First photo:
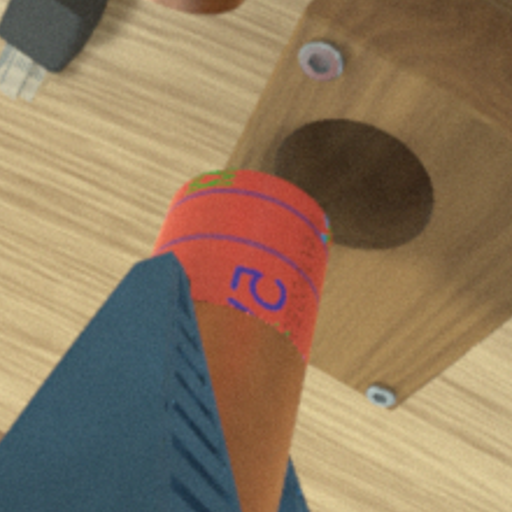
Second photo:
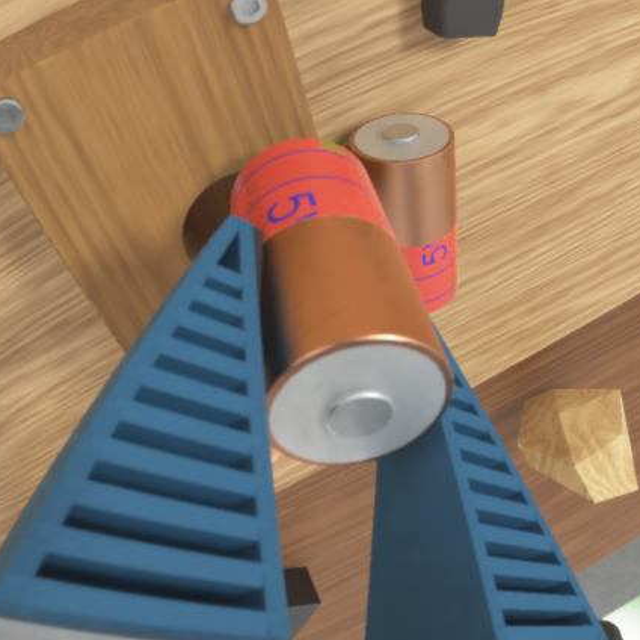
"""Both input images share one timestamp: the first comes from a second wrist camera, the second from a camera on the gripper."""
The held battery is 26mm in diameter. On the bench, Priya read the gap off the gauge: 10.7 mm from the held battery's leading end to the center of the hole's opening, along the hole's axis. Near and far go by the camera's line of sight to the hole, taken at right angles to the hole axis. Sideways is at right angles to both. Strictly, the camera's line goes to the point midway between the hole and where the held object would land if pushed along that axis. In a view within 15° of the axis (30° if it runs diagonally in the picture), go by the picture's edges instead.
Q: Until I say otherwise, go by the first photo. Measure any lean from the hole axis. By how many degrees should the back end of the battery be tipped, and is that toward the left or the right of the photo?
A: 10°, toward the left.
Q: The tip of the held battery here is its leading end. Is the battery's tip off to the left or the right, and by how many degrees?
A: The left, 10°
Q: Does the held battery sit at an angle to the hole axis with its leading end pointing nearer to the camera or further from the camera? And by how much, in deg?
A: 1° nearer
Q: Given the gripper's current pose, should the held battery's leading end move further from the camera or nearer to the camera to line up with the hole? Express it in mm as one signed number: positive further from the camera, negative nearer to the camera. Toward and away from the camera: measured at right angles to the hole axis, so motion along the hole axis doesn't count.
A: -8
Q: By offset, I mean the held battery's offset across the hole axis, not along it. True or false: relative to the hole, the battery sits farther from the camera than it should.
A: True
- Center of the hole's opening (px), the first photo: [352, 188]
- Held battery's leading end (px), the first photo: [250, 227]
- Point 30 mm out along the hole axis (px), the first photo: [289, 323]
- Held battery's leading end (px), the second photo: [301, 199]
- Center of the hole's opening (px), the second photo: [246, 228]
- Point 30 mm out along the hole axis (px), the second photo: [292, 319]
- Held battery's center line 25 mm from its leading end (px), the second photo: [324, 286]
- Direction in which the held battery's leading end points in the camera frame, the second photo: [-0.20, -0.73, 0.66]
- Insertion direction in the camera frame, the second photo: [-0.37, -0.67, 0.65]
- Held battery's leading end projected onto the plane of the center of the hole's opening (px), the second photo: [283, 173]
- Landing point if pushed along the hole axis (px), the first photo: [273, 186]
